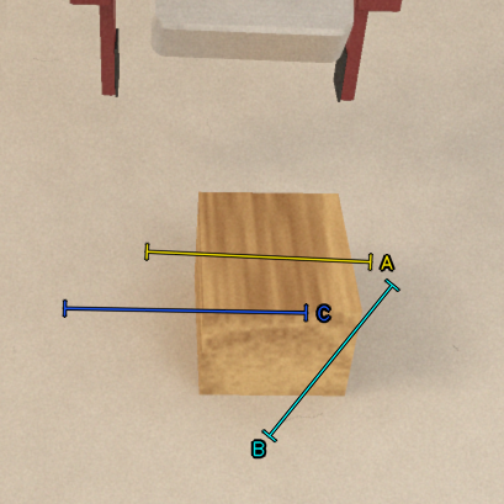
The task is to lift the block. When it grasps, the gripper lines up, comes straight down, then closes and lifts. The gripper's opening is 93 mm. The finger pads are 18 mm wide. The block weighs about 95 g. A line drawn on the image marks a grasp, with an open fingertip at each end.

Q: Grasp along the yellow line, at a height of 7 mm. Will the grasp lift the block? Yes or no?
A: Yes
